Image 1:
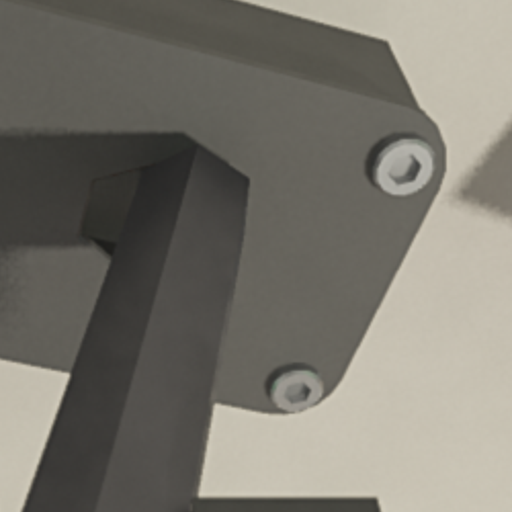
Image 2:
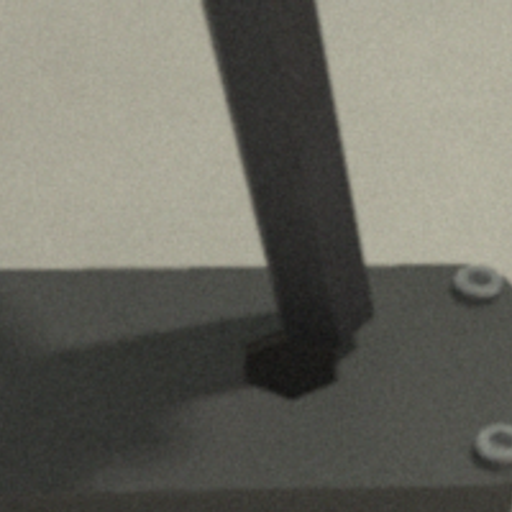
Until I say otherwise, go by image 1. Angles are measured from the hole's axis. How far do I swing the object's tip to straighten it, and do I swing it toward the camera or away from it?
4.4°, toward the camera

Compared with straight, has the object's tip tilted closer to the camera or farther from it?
Farther from the camera.

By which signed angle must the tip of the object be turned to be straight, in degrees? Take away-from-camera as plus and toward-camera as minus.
-4.4°

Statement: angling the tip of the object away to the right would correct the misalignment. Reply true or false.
false

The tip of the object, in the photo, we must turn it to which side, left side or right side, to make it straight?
left

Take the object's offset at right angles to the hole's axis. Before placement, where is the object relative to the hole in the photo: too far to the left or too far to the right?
It's too far to the right.

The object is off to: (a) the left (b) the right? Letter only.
b

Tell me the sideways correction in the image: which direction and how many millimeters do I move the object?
Left, 6.3 mm

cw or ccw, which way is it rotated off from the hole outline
ccw

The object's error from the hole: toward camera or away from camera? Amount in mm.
Toward camera, 3.1 mm.
